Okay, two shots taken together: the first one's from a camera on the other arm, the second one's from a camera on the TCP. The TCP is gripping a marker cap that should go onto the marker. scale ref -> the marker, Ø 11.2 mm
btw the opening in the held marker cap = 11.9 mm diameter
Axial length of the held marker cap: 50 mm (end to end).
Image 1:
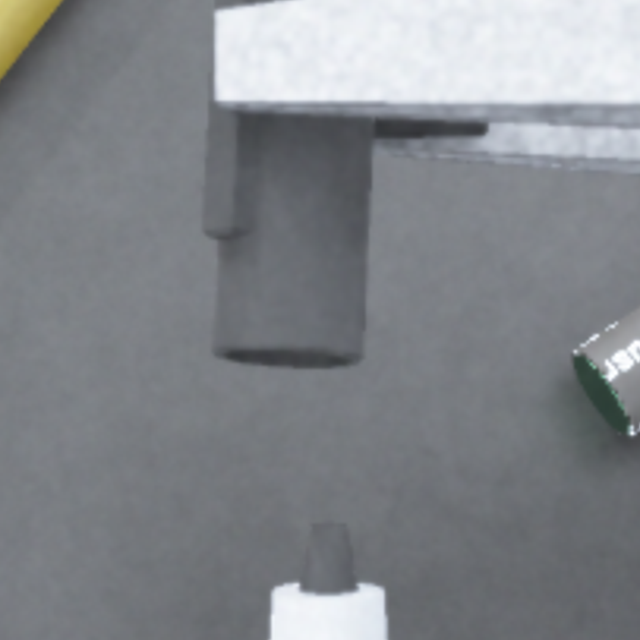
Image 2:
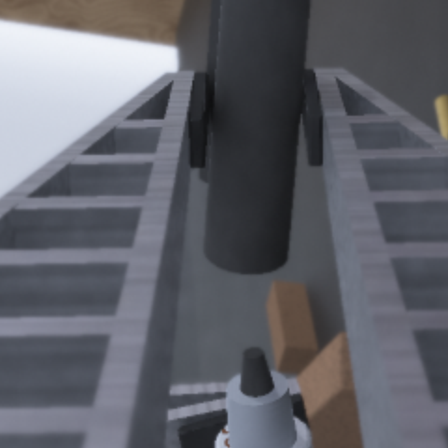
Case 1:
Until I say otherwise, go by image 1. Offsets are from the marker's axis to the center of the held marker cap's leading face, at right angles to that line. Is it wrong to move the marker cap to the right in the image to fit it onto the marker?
No
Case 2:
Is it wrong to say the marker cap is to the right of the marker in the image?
Yes
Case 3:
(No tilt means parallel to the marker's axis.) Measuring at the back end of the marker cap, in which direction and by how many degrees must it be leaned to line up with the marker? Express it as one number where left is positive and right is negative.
+2.8°
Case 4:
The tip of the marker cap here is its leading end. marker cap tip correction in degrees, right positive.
2.8
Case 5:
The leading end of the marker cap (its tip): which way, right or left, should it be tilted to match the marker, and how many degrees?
Right, 2.8°
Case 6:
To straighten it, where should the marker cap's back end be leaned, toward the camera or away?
It should be leaned toward the camera.
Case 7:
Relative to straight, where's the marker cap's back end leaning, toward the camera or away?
It's leaning away from the camera.
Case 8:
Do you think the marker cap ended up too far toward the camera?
No
